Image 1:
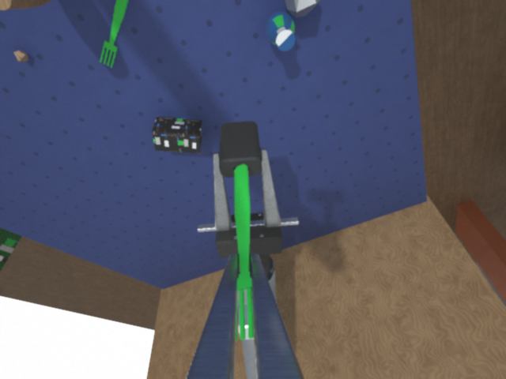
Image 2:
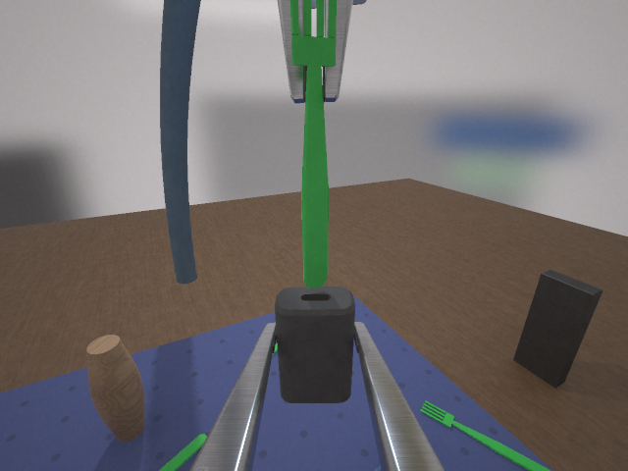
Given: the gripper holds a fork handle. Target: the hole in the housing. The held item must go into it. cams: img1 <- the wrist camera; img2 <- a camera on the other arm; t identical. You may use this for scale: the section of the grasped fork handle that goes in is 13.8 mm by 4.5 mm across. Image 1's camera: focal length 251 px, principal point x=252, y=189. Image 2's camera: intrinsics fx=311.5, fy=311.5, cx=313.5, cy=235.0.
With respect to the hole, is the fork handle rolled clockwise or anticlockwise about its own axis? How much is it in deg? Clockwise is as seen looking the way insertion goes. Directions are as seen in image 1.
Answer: anticlockwise, 24°
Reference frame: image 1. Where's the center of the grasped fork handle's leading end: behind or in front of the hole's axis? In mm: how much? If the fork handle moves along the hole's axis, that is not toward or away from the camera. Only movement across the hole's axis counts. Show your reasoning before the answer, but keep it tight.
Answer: Image 1: leading end at x=240, y=166, hole at x=241, y=169
Image 2: leading end at x=315, y=286, hole at x=315, y=297
Let g be the gap along the axis, d the offset away from image 1's camera, and s the offset to the right in image 1
s ≈ -0.2 mm
In image 1 it looks -2.8 mm out along the axis: 0.69 g + 0.72 d = -2.8
In image 2 it looks 5.9 mm out along the axis: 0.83 g - 0.55 d - 0.03 s = 5.9
Solving: g = 2.8 mm, d = -6.5 mm
So: in front, 6.5 mm
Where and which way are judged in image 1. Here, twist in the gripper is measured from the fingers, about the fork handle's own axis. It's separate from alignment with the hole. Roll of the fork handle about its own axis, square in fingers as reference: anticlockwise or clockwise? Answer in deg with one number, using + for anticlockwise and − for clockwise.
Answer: +29
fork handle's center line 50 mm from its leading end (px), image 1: x=242, y=208
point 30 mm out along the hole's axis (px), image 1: x=241, y=192
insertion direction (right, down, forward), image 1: [-0.06, -0.75, 0.66]
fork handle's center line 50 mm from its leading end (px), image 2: x=315, y=195
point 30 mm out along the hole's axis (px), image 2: x=315, y=244
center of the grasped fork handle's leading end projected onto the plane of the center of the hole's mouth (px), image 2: x=315, y=290
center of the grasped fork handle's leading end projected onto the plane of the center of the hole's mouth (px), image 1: x=240, y=164
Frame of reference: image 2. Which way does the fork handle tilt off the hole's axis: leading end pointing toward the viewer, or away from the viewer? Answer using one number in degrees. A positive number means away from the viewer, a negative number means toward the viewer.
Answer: 0
